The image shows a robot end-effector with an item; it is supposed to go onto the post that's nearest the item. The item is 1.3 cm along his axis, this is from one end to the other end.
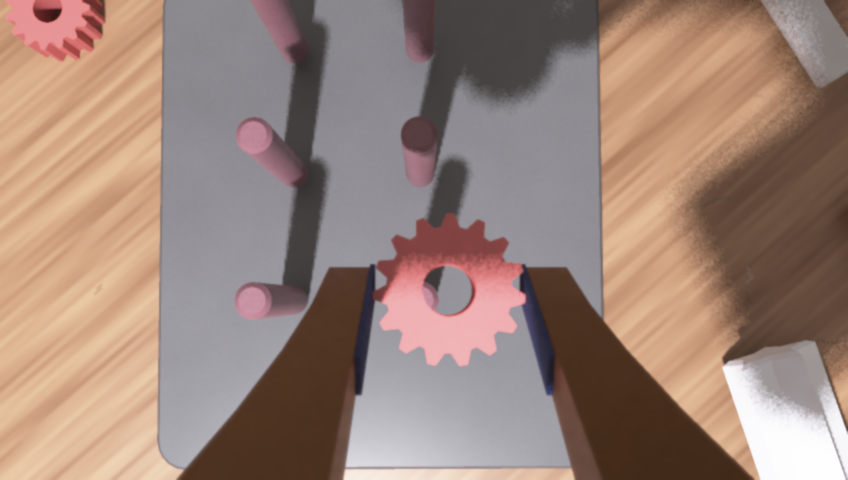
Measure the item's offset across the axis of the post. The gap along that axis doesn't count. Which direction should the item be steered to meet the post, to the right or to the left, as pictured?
It should be steered to the left.
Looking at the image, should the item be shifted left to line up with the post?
Yes
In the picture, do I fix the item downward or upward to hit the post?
Fix it downward in the picture.
